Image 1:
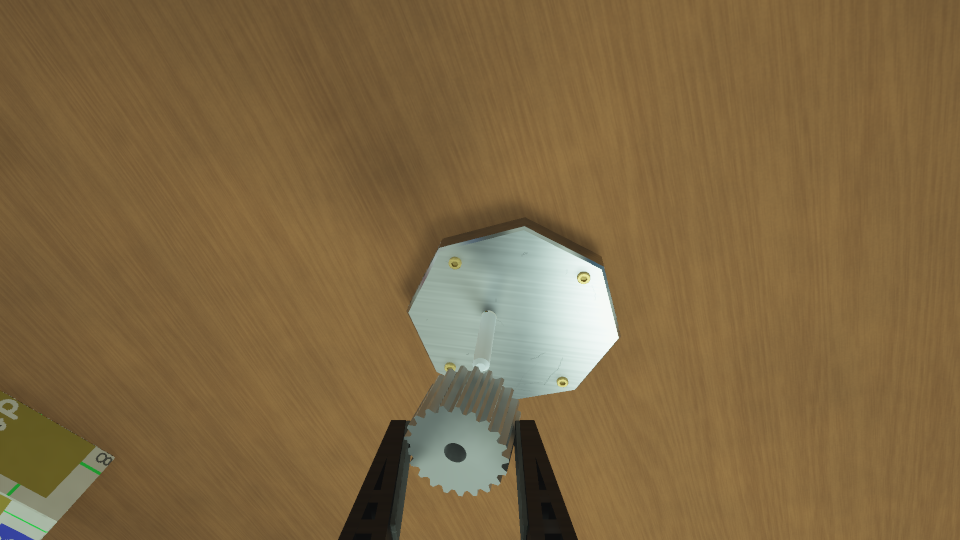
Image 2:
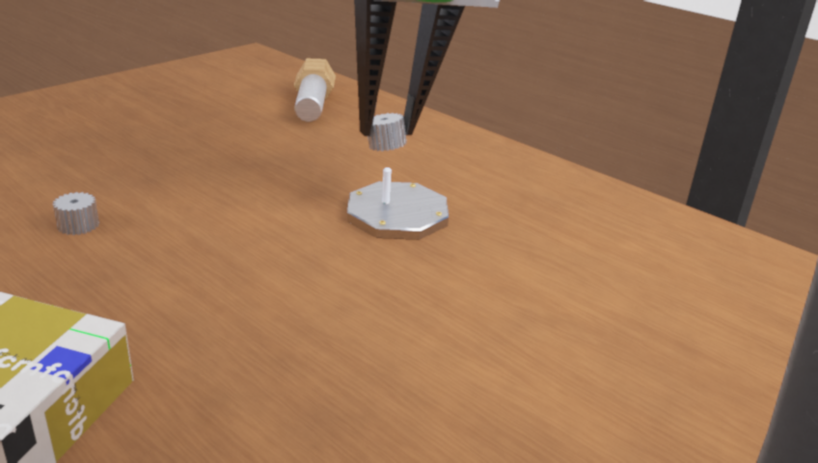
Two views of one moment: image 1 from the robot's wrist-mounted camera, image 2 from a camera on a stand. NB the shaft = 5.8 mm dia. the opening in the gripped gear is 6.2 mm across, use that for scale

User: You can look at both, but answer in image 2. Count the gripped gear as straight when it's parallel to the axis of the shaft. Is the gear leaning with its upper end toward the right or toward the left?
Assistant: Its upper end is leaning toward the left.
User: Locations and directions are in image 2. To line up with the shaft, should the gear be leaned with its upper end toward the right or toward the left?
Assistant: Its upper end should be leaned toward the right.
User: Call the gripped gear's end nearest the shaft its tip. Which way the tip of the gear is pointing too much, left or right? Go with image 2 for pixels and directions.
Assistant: It points too much to the right.
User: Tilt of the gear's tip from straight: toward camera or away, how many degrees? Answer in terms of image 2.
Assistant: Toward, 6°
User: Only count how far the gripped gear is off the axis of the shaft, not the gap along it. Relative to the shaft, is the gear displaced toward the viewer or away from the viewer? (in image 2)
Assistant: Away from the viewer
